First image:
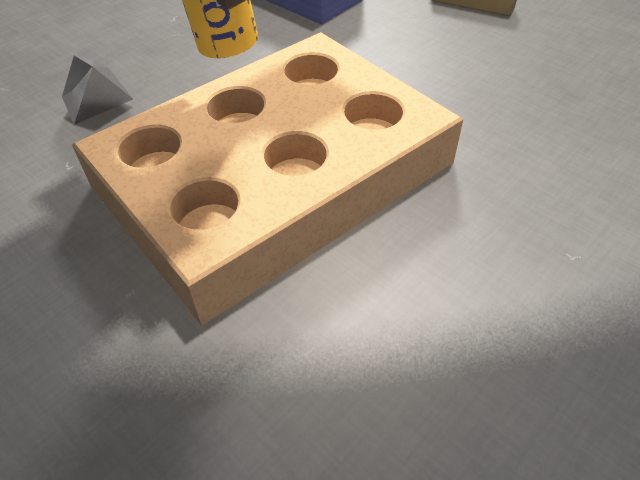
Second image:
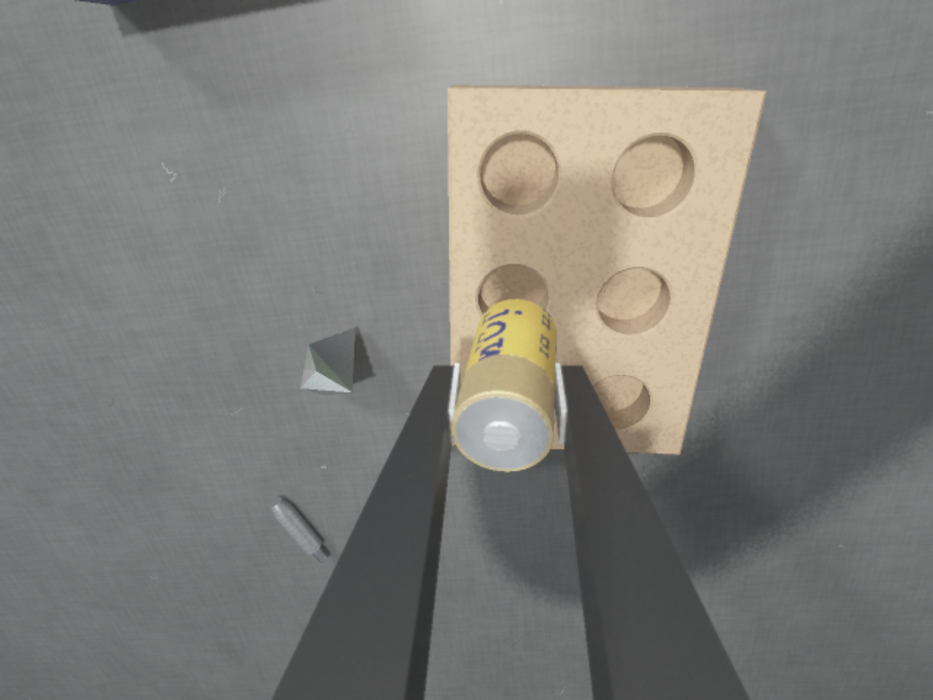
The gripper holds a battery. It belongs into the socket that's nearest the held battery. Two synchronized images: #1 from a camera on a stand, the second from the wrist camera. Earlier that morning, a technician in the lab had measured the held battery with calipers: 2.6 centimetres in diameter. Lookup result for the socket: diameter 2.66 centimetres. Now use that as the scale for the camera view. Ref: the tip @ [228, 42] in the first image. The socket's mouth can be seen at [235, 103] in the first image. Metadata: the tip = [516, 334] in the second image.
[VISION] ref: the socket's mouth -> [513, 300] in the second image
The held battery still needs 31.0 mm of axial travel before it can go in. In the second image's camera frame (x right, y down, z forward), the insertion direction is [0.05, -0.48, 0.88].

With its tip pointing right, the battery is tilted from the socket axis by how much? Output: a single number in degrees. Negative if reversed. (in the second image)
6

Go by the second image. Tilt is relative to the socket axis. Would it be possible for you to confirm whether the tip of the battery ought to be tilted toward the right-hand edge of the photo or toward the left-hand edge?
It ought to be tilted toward the left-hand edge.

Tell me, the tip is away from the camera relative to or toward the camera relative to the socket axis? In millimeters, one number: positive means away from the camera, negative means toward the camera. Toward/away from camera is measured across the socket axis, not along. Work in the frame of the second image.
-1

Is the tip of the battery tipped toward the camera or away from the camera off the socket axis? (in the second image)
Toward

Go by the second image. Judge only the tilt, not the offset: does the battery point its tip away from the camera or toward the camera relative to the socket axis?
Toward
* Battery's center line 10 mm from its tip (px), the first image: [221, 19]
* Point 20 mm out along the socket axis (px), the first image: [229, 65]
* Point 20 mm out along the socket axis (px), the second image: [514, 322]
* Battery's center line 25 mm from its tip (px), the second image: [510, 377]
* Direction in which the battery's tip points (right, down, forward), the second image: [0.15, -0.54, 0.83]
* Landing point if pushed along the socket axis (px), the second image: [515, 298]
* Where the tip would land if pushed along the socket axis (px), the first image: [237, 103]

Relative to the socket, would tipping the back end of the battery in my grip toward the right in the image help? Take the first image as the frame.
Yes

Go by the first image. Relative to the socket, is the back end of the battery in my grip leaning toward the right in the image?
No
